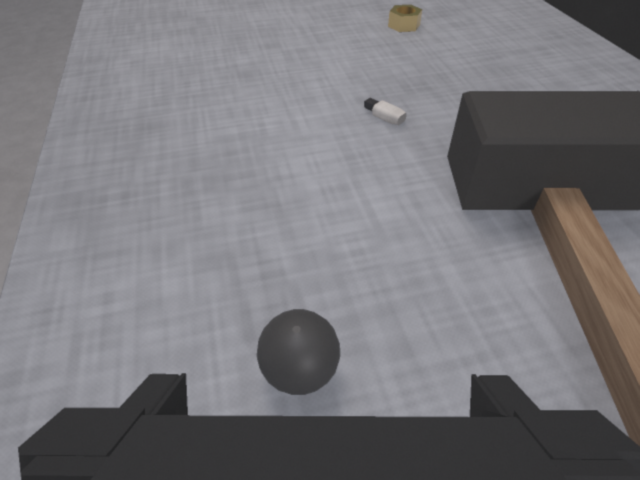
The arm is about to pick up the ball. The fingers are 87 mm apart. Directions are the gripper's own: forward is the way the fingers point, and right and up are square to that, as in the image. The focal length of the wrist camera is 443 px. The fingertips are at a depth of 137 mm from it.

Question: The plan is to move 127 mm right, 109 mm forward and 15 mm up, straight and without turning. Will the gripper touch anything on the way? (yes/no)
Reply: yes

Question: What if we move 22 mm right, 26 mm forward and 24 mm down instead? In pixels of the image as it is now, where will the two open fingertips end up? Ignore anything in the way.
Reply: (270, 427) and (504, 428)

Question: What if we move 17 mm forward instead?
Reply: (202, 376) and (453, 377)

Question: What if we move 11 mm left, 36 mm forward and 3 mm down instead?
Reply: (189, 361) and (411, 362)

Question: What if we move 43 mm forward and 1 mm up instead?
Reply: (220, 347) and (435, 347)
